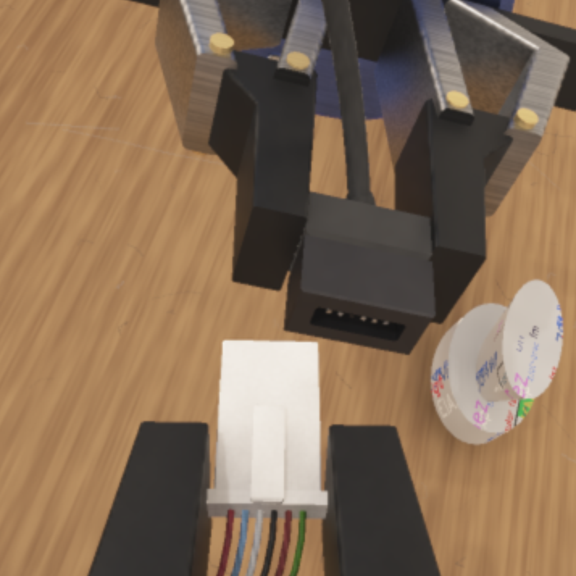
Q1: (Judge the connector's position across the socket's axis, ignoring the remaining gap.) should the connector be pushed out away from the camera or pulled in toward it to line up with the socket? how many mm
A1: pushed out away from the camera, 2 mm

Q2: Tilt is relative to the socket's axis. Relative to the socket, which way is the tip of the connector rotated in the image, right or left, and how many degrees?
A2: Left, 3.8 degrees

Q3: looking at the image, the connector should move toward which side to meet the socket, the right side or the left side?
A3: the right side

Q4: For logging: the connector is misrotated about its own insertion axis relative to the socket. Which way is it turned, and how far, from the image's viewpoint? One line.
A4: counterclockwise 11.7 degrees
